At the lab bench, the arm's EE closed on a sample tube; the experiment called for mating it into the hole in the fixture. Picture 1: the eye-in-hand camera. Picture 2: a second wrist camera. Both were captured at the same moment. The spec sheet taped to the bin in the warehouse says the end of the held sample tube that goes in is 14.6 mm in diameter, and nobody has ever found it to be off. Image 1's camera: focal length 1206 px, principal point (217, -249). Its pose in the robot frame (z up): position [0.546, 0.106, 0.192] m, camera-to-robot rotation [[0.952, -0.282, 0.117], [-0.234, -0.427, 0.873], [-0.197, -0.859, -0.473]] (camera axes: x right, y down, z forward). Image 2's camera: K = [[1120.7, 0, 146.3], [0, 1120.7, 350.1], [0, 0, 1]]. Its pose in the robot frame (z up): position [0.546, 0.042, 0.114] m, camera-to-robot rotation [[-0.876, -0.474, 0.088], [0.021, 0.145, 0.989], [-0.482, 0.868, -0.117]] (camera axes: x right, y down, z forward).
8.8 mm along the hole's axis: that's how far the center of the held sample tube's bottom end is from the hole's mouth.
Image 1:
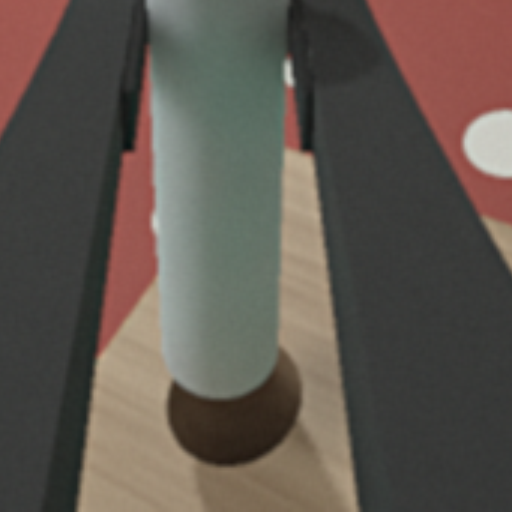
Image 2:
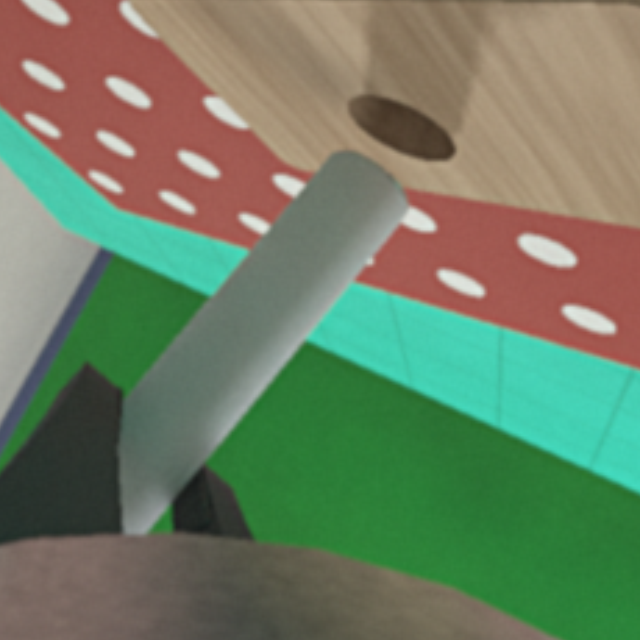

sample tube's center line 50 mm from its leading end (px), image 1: (218, 41)
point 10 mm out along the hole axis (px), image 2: (370, 185)
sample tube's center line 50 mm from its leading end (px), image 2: (160, 435)
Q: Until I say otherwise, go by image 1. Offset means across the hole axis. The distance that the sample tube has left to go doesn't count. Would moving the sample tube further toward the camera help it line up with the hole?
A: Yes
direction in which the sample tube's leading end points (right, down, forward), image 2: [0.64, -0.76, 0.13]
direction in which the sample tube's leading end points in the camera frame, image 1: [0.01, 0.88, 0.47]
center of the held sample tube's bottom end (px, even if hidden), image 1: (220, 348)
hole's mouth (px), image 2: (400, 129)
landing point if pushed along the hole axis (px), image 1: (233, 391)
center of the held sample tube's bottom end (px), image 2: (372, 180)
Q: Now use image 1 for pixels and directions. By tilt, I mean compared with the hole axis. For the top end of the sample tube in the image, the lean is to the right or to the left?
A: right
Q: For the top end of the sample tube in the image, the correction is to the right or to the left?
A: left
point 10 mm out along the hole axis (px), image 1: (218, 348)
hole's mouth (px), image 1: (234, 397)
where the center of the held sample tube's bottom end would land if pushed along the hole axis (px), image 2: (398, 130)
